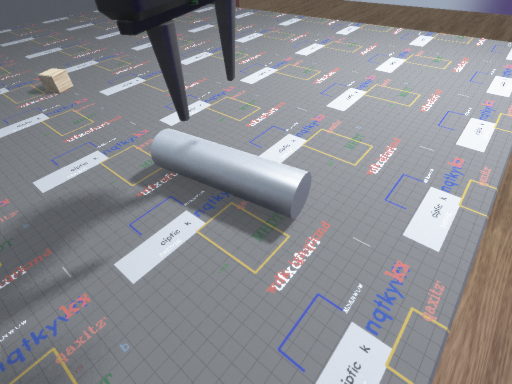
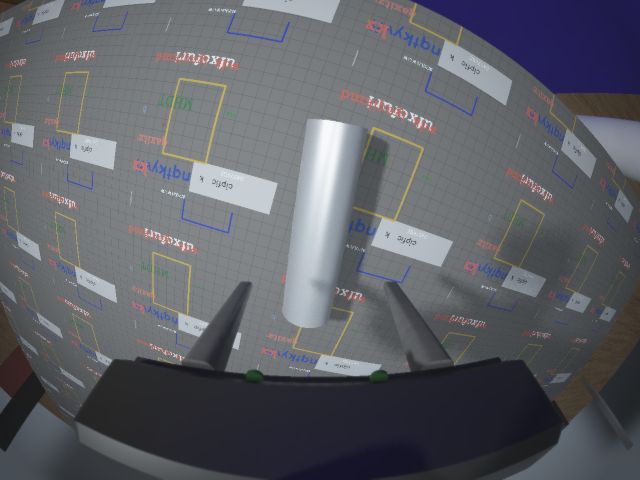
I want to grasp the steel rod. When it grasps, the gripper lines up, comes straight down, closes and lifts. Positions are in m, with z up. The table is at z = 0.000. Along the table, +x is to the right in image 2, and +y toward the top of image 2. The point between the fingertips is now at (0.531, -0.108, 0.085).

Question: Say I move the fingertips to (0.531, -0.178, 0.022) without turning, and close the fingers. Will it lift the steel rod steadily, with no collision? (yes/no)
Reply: no

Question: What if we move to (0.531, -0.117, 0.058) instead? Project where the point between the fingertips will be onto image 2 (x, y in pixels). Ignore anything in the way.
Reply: (318, 275)

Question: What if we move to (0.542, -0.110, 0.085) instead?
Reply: (339, 289)

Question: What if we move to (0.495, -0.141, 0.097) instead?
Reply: (248, 349)

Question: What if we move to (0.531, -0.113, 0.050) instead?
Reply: (318, 262)
